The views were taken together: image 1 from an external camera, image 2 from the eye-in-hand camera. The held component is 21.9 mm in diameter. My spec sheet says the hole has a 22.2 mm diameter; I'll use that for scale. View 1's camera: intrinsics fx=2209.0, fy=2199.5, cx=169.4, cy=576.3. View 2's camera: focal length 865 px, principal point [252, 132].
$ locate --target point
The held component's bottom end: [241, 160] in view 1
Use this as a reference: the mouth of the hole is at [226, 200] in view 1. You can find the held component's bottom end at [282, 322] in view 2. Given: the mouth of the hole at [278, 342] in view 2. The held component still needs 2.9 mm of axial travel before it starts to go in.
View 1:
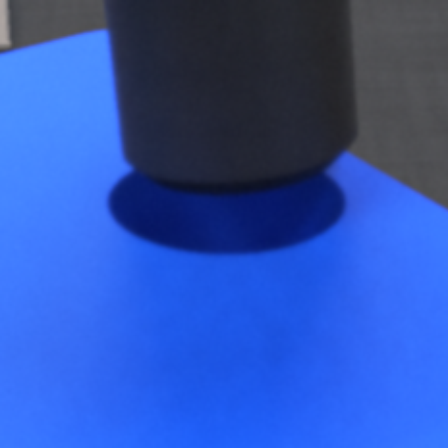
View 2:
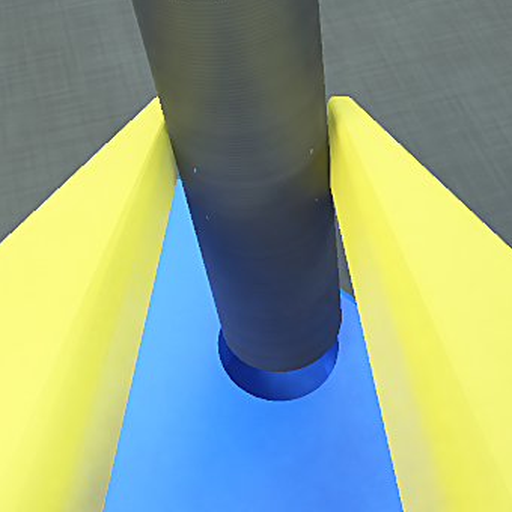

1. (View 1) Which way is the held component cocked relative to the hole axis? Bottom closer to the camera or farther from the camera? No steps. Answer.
closer
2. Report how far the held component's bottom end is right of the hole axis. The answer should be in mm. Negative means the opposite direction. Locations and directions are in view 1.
+1
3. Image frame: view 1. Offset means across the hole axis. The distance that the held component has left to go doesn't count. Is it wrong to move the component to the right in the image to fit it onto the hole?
Yes
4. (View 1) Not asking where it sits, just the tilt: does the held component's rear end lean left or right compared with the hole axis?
left
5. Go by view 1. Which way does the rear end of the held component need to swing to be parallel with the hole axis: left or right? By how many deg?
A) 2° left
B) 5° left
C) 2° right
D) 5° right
D
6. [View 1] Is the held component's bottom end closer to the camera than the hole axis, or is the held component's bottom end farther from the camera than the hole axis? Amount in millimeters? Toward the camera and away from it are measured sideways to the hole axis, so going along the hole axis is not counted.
farther, 2 mm
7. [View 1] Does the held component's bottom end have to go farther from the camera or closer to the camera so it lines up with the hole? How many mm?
closer, 2 mm
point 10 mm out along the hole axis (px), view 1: [227, 99]
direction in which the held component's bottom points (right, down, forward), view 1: [0.10, 0.86, 0.50]
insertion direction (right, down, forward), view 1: [0.01, 0.81, 0.58]
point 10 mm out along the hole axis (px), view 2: [279, 317]
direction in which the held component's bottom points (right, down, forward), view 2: [0.11, 0.68, 0.73]
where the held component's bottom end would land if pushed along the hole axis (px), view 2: [281, 329]
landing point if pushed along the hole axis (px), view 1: [241, 188]
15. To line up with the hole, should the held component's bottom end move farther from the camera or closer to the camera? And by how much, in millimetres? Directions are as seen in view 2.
closer, 3 mm
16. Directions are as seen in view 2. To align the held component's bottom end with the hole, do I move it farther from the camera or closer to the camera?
closer
